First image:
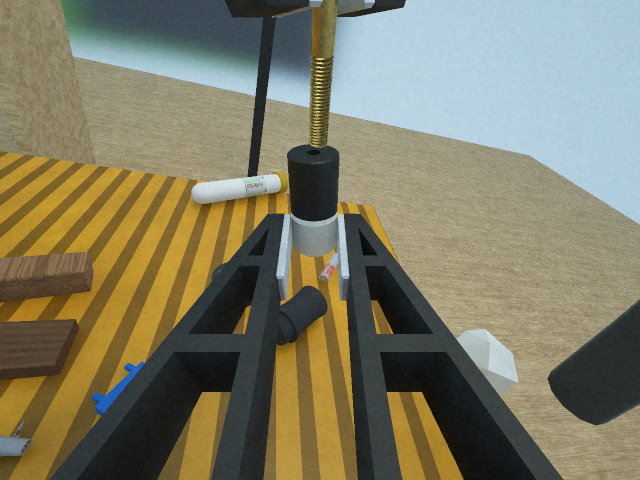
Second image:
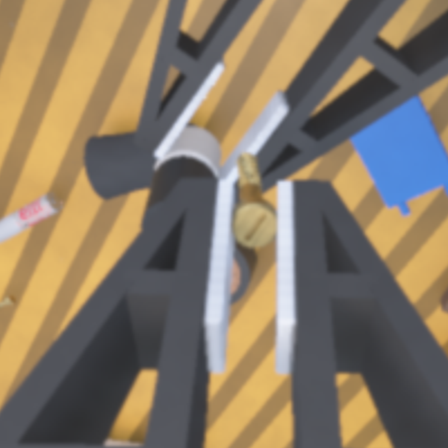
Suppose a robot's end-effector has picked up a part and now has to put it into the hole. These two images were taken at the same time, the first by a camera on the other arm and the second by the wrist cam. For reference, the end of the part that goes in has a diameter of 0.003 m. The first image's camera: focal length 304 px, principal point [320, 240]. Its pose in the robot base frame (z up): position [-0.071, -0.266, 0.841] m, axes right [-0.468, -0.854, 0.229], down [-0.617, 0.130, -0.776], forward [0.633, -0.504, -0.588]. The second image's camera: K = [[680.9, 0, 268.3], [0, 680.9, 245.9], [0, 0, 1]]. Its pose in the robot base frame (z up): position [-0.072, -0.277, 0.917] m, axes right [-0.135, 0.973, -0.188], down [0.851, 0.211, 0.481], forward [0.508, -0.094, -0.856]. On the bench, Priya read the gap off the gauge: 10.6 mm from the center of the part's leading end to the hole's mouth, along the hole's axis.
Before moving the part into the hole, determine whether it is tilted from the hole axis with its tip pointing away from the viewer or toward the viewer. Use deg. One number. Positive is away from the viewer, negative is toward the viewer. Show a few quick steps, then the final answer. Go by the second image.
Tip at [246, 161]
20 mm back along its center line: [253, 214]
If it were straight, that would be at [241, 243]
The difference has a component of 27.6 px toward the viewer
At about 6.54 px/mm, that's 27.6 / 6.54 = 4.2 mm
Its tail end leans asin(4.2 / 20) = 12° that way, so its tip points away from the viewer
Answer: 12

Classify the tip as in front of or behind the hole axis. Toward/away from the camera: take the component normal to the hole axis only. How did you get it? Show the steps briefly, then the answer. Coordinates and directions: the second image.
The second image: tip at [246, 161], hole at [176, 230]
The first image: tip at [317, 143], hole at [313, 152]
Let g be the gap along the axis, d the offset away from the second image's camera, and s the offset to the right in the second image
s ≈ 9.7 mm
In the second image it looks -12.2 mm out along the axis: 0.61 g + 0.79 d - 0.05 s = -12.2
In the first image it looks 1.4 mm out along the axis: 0.94 g + 0.32 d - 0.15 s = 1.4
Solving: g = 11.0 mm, d = -23.3 mm
Answer: in front

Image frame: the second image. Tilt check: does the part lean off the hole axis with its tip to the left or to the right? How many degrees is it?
3 deg left

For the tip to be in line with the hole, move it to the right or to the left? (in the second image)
left
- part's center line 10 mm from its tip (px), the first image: [321, 75]
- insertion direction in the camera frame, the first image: [0.00, 0.80, 0.59]
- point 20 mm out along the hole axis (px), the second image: [161, 306]
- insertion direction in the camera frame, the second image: [0.01, -0.61, 0.79]
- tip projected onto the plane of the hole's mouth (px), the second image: [248, 127]
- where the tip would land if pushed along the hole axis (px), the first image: [318, 202]

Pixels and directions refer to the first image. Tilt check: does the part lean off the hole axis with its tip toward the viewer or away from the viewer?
away

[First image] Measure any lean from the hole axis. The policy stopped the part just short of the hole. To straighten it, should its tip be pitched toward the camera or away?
Its tip should be pitched toward the camera.

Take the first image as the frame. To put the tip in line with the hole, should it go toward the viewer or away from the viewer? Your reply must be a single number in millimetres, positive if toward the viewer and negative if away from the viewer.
-24.8

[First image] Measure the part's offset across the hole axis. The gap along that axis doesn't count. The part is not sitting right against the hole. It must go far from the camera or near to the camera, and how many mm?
Far from the camera, by 24.8 mm.
